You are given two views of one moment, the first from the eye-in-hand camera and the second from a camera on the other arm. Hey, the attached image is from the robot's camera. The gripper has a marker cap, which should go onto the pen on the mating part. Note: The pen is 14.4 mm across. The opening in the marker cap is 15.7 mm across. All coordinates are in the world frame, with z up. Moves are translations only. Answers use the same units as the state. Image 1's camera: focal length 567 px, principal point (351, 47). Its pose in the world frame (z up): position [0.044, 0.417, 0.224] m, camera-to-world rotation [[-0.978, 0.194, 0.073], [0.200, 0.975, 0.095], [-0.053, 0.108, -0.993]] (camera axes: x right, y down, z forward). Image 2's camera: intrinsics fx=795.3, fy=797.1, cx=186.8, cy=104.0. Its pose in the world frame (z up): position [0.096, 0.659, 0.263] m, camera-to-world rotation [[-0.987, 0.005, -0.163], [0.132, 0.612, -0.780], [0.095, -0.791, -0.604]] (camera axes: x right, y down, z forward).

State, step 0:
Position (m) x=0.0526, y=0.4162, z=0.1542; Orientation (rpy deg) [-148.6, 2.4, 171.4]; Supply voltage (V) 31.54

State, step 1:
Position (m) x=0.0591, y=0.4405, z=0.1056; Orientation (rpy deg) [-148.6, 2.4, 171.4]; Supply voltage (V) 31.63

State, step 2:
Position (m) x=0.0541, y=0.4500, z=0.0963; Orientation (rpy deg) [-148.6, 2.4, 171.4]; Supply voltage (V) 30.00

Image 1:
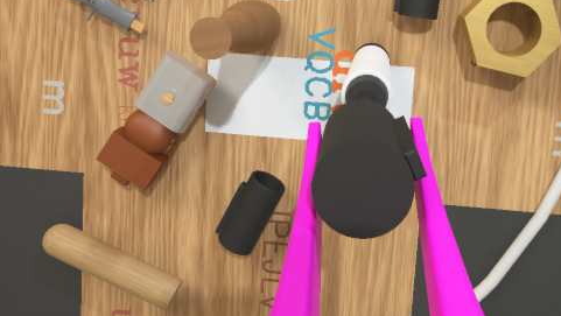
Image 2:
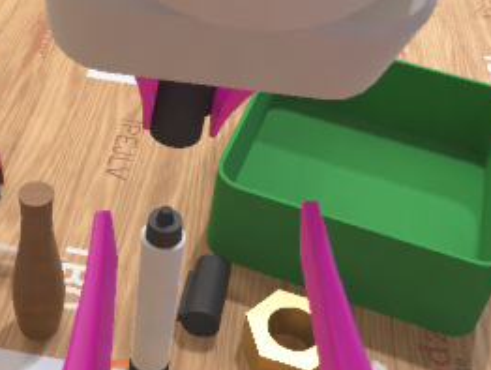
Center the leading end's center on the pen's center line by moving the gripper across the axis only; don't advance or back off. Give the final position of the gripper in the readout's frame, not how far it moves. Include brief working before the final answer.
Now at x=0.0541, y=0.4500, z=0.0963
Move by x=0.0001, y=0.0000, z=0.0000
x: 0.0541 + 0.0001 = 0.0542
y: 0.4500 + 0.0000 = 0.4500
z: 0.0963 + 0.0000 = 0.0963
Final answer: x=0.0542, y=0.4500, z=0.0963
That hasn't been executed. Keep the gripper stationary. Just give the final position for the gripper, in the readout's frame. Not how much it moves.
x=0.0541, y=0.4500, z=0.0963
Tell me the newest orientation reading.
[-148.6, 2.4, 171.4]
